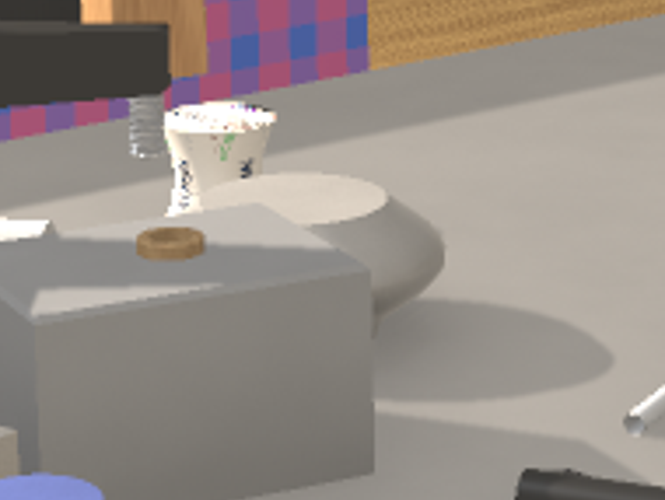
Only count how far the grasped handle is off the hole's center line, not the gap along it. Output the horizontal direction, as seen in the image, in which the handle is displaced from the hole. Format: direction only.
left
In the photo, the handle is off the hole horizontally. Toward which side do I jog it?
The right side
